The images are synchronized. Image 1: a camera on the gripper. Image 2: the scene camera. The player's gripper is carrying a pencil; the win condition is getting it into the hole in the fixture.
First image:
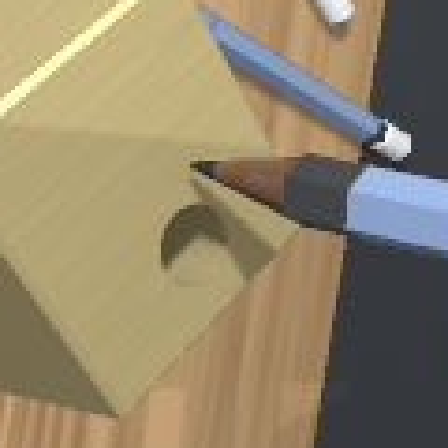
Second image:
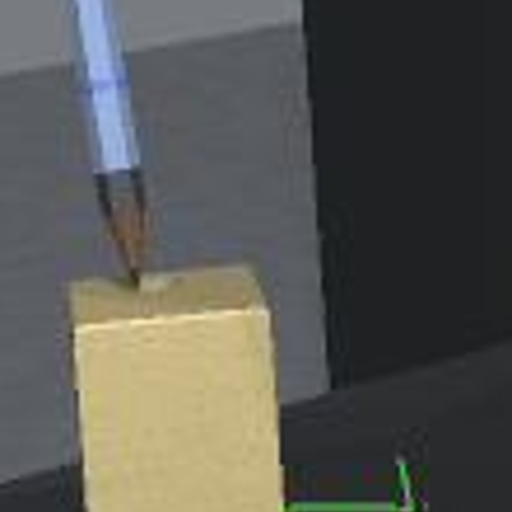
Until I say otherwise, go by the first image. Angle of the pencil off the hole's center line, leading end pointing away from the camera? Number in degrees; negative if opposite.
-11

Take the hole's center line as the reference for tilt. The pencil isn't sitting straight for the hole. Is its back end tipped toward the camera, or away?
Away

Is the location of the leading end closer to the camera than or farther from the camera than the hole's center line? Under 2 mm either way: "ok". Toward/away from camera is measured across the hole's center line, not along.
Closer

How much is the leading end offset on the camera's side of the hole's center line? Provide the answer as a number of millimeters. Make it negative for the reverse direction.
4.1

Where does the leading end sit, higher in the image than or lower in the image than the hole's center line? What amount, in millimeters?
Higher, 8.9 mm

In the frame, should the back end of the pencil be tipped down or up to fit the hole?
up

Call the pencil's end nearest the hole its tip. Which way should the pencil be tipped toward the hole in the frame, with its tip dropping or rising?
dropping
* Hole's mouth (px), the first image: (194, 245)
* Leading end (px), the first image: (193, 165)
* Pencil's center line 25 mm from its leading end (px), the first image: (395, 209)
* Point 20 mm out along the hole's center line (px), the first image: (333, 270)
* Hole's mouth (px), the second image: (156, 284)
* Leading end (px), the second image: (137, 287)
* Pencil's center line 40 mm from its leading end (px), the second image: (100, 68)
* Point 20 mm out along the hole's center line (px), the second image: (148, 177)
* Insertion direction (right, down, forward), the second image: [0.06, 0.99, 0.12]
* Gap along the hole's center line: 1.9 mm
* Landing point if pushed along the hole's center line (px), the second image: (138, 297)
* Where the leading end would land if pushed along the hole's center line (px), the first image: (180, 163)
